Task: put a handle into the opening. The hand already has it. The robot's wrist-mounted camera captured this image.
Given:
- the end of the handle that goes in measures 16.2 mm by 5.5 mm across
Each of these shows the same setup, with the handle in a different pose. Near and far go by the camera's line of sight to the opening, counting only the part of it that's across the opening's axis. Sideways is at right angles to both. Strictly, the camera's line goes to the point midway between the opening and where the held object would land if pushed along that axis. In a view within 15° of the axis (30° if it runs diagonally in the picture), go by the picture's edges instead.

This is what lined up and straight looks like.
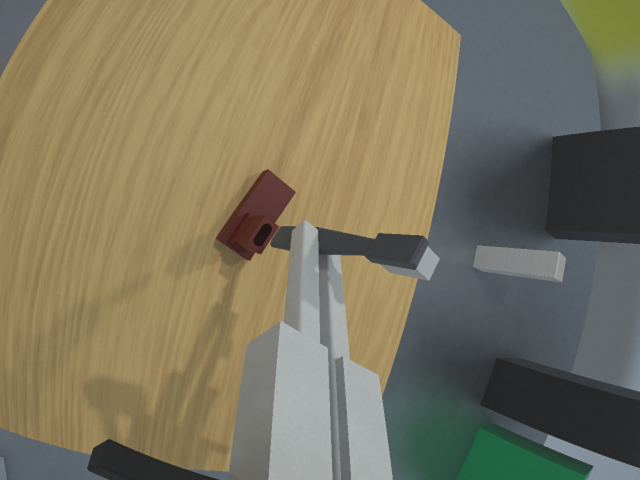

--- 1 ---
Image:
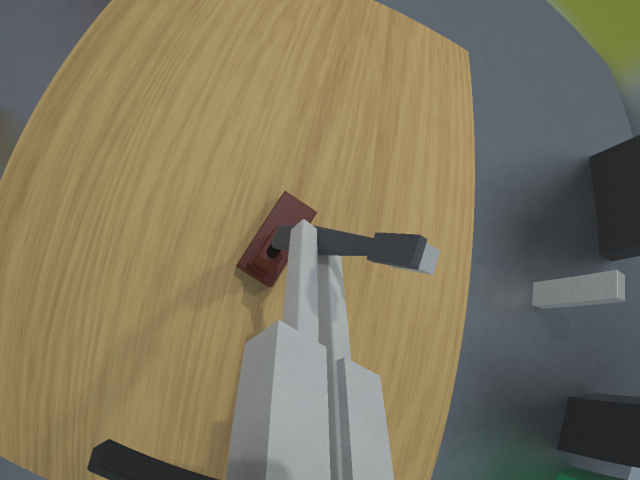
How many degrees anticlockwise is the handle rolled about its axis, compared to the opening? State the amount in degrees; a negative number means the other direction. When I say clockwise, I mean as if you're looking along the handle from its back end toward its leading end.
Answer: 13

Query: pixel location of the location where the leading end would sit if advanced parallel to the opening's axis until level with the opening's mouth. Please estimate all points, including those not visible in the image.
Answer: (273, 238)

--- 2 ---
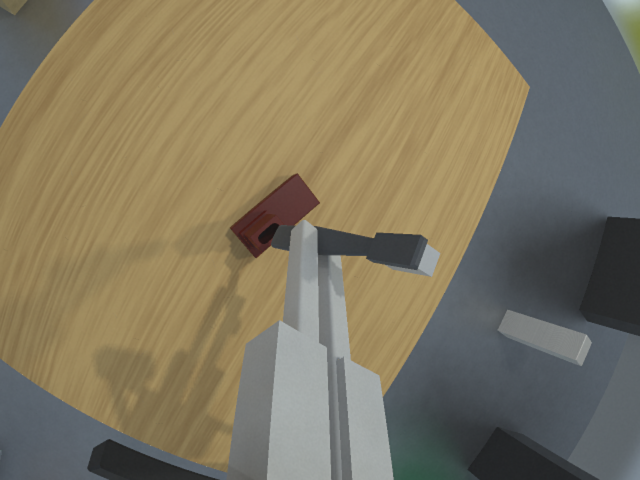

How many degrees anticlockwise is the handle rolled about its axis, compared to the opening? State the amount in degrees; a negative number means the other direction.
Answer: 23

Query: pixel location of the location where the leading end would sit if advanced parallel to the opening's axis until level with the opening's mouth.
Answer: (269, 233)

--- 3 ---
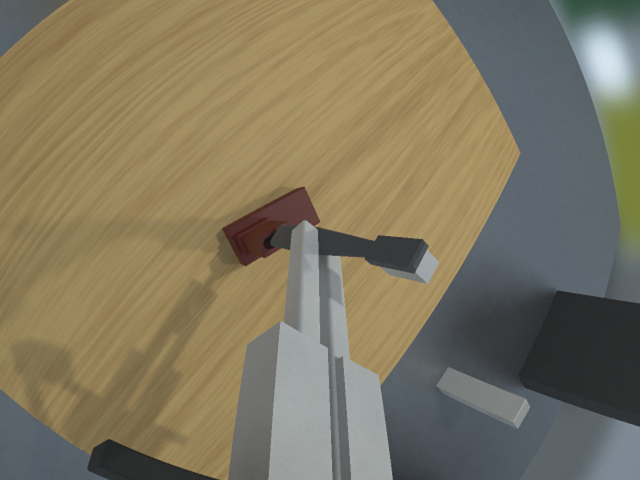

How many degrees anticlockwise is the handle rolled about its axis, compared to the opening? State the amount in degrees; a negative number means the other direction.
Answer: 27

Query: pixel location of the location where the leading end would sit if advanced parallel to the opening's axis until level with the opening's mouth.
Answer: (275, 234)

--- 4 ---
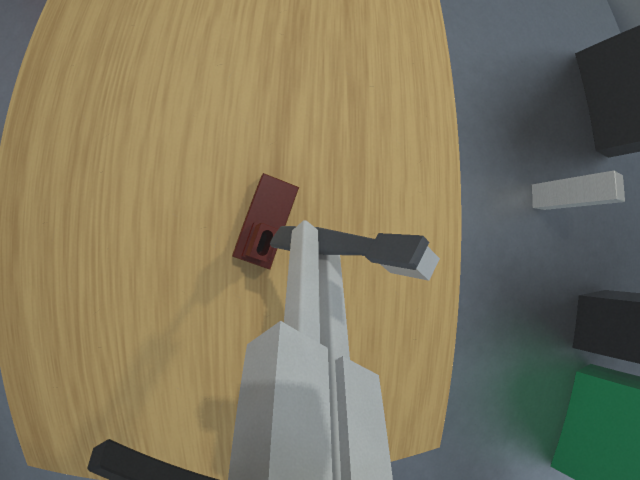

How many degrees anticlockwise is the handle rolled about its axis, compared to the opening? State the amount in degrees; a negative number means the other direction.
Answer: -15

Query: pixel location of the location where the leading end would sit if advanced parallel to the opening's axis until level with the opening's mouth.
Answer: (272, 237)

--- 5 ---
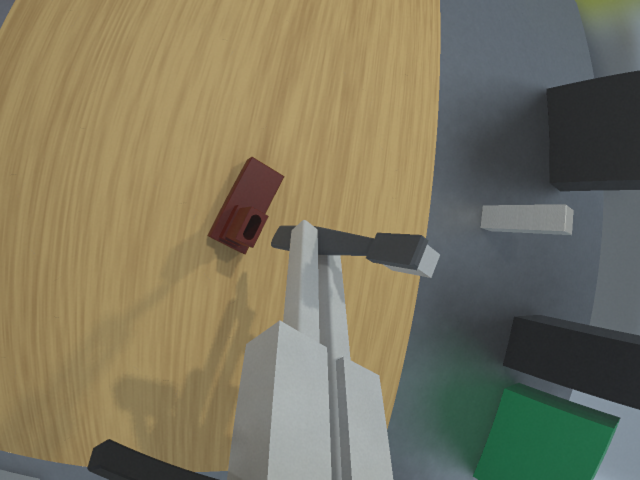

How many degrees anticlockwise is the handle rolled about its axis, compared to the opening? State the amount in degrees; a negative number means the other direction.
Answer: -1

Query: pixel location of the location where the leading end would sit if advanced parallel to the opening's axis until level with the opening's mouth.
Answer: (267, 235)

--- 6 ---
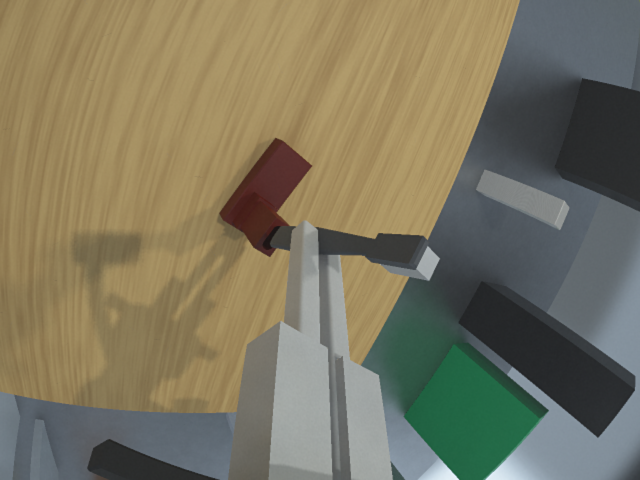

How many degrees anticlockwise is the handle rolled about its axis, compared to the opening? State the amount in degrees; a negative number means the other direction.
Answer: -4

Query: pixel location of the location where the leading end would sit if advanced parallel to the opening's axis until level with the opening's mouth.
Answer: (274, 234)
